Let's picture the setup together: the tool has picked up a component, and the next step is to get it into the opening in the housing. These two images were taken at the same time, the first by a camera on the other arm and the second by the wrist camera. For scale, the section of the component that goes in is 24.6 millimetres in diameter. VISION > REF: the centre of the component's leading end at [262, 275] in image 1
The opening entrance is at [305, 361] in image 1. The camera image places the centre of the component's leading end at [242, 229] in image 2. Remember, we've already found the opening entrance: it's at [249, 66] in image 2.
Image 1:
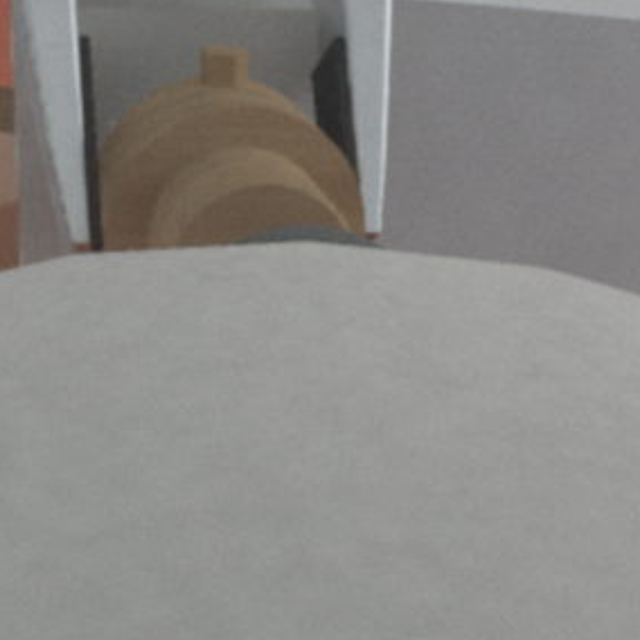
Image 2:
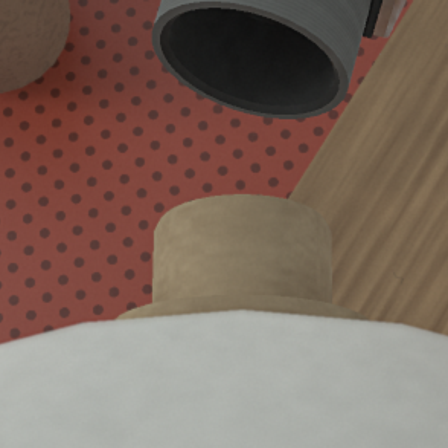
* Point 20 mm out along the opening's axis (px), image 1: [307, 299]
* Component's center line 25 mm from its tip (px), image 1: [225, 214]
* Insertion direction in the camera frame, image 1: [-0.03, 0.34, -0.94]
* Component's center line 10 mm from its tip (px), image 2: [242, 298]
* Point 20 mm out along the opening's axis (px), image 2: [213, 192]
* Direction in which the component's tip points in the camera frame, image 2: [0.01, -0.98, 0.21]
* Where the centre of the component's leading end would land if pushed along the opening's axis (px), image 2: [286, 70]
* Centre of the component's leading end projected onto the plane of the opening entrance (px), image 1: [252, 347]
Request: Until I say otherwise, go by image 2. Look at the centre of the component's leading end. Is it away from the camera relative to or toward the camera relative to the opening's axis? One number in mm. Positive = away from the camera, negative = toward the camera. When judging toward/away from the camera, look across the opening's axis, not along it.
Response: -2.0
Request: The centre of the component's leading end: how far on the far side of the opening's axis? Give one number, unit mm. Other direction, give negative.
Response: -2.0
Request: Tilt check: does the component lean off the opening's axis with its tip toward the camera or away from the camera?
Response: Away
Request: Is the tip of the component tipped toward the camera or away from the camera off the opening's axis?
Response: Away
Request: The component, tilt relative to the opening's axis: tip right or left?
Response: Left
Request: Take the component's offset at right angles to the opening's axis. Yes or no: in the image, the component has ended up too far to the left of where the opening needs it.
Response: No
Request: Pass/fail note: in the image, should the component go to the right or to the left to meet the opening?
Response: To the left
